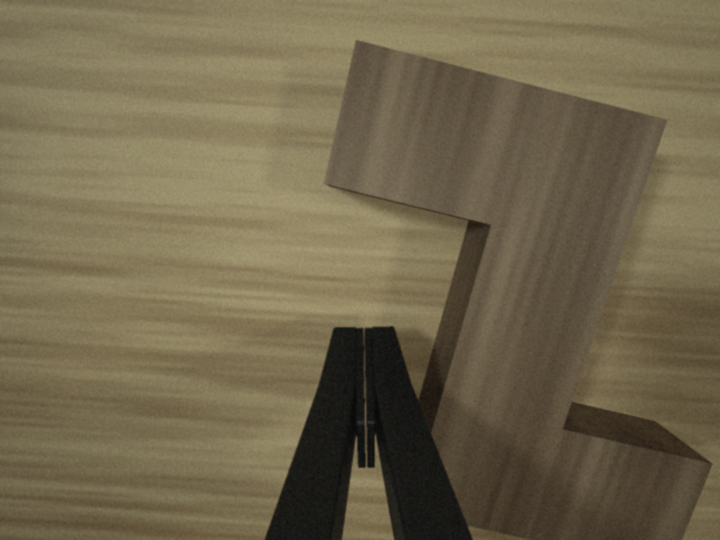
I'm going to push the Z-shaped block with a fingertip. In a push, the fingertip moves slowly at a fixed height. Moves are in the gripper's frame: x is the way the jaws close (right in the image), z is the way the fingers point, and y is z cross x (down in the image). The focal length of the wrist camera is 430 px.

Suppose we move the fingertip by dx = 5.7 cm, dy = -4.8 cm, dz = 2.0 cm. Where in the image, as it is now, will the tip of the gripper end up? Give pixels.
[635, 103]

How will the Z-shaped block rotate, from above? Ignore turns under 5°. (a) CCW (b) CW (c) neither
b

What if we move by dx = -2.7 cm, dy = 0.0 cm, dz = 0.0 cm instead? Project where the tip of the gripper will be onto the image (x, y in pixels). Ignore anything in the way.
[244, 351]
